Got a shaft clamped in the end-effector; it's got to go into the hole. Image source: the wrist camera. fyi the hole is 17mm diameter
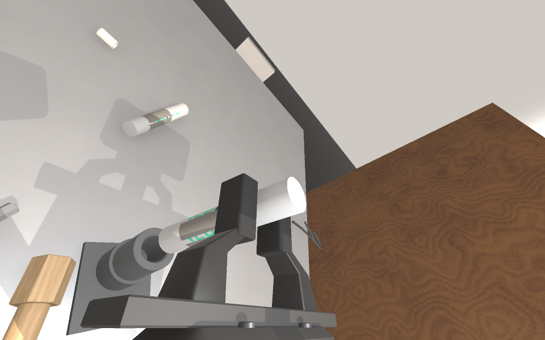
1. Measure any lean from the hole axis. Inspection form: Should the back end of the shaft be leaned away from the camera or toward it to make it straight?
The back end should be leaned 1.8° toward the camera.
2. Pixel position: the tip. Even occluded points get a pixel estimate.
(171, 239)
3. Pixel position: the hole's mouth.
(155, 248)
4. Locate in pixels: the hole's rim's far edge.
(166, 242)
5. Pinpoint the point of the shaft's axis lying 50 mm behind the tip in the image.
(231, 217)
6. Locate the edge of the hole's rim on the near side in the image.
(143, 254)
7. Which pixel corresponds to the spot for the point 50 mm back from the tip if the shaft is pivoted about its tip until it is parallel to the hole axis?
(224, 209)
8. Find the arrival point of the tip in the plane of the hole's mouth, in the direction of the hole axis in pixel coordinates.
(155, 247)
